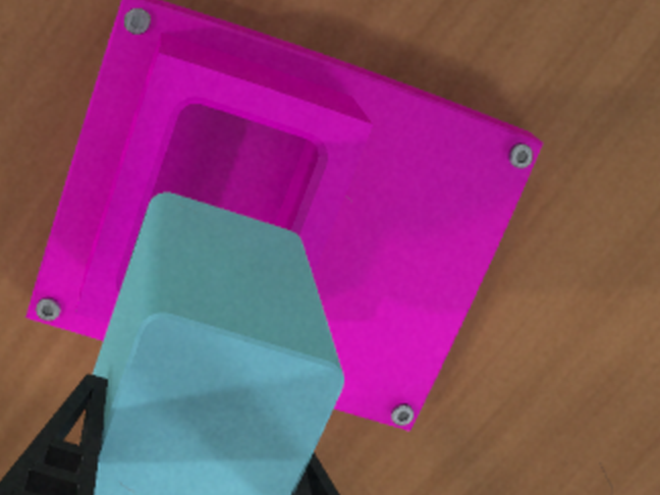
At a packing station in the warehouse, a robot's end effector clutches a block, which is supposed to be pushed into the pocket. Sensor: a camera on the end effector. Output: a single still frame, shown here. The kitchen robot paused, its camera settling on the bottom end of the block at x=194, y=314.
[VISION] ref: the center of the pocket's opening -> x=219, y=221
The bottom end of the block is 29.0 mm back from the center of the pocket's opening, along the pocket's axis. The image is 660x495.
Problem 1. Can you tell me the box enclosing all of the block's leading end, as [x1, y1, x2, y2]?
[91, 190, 303, 425]

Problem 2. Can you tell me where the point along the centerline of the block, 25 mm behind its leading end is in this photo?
x=195, y=367

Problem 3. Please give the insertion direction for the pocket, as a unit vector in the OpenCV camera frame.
[0.04, -0.42, 0.91]

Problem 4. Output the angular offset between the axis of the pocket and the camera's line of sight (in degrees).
19.4

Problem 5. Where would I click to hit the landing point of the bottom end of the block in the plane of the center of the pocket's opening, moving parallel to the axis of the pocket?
x=192, y=265

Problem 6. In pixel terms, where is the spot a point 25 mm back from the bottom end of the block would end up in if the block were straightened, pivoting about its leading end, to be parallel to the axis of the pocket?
x=195, y=367

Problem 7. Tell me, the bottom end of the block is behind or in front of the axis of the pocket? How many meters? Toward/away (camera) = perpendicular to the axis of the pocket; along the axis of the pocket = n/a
0.0108 m behind

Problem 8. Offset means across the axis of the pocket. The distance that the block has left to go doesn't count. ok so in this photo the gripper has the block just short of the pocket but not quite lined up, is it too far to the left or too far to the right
too far to the left

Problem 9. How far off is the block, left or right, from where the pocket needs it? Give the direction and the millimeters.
7.2 mm left

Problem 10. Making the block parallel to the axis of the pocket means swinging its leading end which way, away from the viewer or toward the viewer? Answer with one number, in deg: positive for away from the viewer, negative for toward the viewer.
0.1
